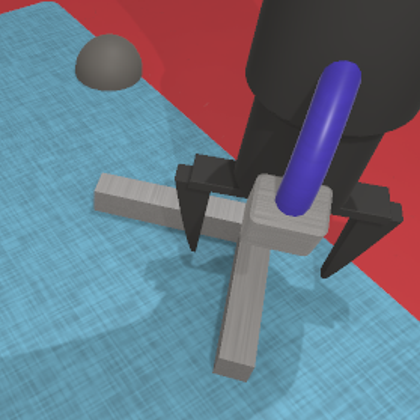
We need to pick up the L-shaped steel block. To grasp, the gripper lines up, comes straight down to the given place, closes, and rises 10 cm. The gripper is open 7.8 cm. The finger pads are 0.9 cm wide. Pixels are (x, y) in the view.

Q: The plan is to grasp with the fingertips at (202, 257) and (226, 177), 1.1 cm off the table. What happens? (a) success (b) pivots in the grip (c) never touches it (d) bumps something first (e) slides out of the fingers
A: a
